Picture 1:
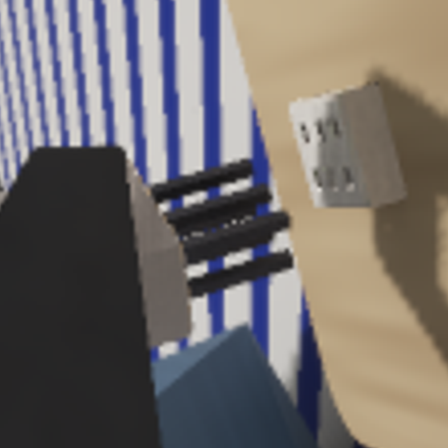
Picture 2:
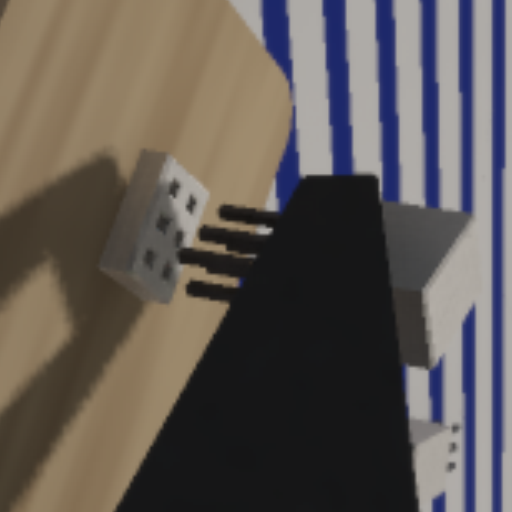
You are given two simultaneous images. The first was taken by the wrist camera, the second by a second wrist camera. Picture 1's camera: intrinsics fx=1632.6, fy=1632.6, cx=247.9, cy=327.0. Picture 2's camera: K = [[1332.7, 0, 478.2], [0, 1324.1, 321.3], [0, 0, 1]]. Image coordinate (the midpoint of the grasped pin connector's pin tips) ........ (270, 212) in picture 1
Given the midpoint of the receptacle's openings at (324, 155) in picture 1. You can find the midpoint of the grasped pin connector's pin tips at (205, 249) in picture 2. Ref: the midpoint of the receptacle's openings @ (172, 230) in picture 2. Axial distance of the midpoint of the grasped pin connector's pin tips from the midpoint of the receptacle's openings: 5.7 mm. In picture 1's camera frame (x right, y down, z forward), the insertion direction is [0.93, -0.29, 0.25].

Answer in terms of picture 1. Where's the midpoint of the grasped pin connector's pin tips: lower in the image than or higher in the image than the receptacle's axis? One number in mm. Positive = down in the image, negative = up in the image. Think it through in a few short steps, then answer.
Tip at (270, 212), receptacle at (324, 155)
Gap along the axis ≈ 5.7 mm
Pushed straight in, it lands at (343, 190)
Its miss has a component of 39.6 px down in the image
Scale that way ≈ 13.77 px/mm
Offset = 39.6 / 13.77 = 2.9 mm
=> 2.9

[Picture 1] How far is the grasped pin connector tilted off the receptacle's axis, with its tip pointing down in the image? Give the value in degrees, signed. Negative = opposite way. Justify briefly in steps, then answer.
Tip at (270, 212)
10 mm back along its center line: (138, 251)
If it were straight, that would be at (139, 251)
The difference has a component of 0.1 px up in the image
At about 14.31 px/mm, that's 0.1 / 14.31 = 0.0 mm
Its back end leans asin(0.0 / 10) = 0° that way
=> 0

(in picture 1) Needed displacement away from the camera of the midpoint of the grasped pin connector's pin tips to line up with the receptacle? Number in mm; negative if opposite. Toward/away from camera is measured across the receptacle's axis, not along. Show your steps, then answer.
Picture 1: tip at (270, 212), receptacle at (324, 155)
Picture 2: tip at (205, 249), receptacle at (172, 230)
Let g be the gap along the axis, d the offset away from picture 1's camera, and s the offset downward in picture 1
s ≈ 2.9 mm
In picture 1 it looks 4.8 mm out along the axis: 0.95 g + 0.32 d = 4.8
In picture 2 it looks 1.1 mm across the axis (down is positive): -0.97 d - 0.25 s = 1.1
Solving: g = 5.7 mm, d = -1.9 mm
=> 1.9

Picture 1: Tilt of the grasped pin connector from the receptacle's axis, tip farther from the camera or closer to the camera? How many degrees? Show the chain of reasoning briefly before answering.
If it were straight, the grasped pin connector would be seen about 74° from end-on
It's seen about 74° from end-on
Its back end leans 74 - 74 = 0°
=> 0°

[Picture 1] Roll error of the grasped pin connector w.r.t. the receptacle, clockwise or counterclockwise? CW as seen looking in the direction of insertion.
clockwise
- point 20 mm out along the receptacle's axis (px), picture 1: (64, 229)
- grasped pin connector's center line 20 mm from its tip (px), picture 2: (412, 283)
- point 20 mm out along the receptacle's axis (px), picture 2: (368, 264)
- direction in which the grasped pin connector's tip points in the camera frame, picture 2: [-0.93, -0.16, 0.32]
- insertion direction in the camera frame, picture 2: [-0.93, -0.17, 0.32]
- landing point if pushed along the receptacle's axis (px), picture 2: (150, 239)
